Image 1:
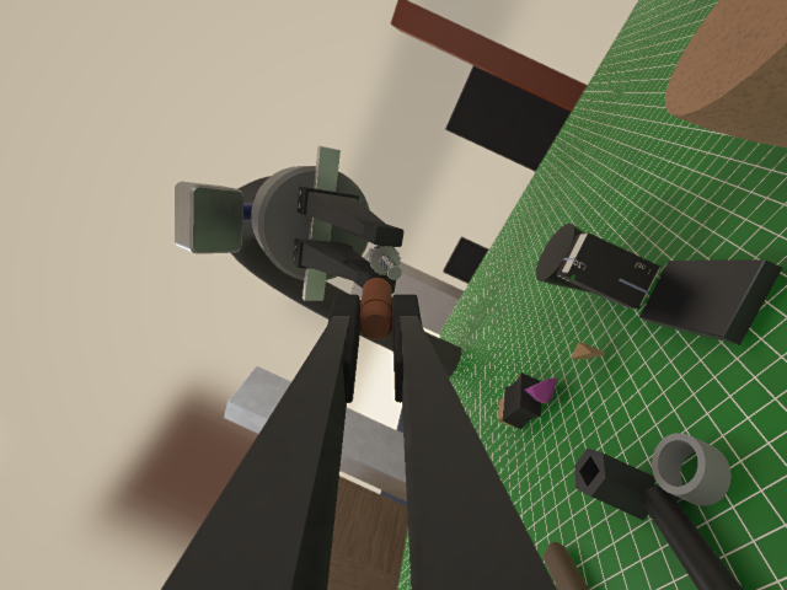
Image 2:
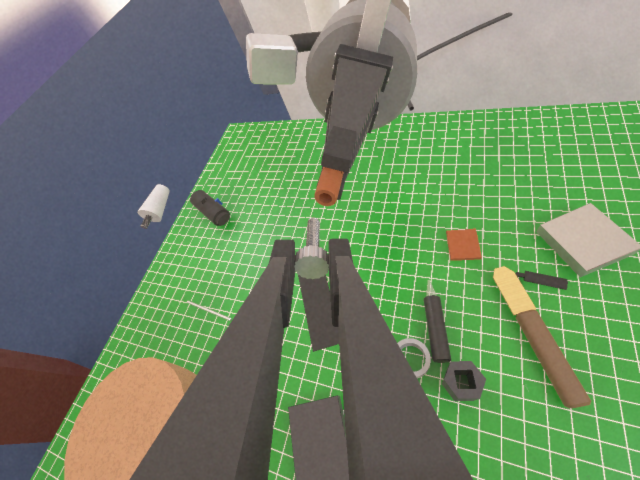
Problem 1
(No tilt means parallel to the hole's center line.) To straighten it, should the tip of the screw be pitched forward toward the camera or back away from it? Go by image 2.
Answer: The tip should be pitched forward toward the camera.
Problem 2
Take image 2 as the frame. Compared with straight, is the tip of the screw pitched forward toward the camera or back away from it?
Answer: The tip is pitched back away from the camera.
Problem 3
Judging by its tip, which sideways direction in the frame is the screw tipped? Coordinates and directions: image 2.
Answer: Left
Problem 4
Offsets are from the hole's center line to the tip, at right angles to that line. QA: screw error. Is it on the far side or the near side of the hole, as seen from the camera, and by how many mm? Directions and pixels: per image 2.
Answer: Far side, 7.0 mm
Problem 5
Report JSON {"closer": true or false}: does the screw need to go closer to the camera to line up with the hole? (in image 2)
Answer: {"closer": true}
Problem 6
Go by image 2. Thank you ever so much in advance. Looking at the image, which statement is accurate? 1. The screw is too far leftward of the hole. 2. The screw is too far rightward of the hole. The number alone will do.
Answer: 1
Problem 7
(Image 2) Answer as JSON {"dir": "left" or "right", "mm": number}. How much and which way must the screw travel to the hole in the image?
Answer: {"dir": "right", "mm": 2.2}
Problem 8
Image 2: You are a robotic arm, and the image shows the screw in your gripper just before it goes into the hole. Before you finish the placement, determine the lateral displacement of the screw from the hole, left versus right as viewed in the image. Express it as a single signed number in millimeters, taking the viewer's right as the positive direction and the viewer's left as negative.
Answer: -2.2 mm
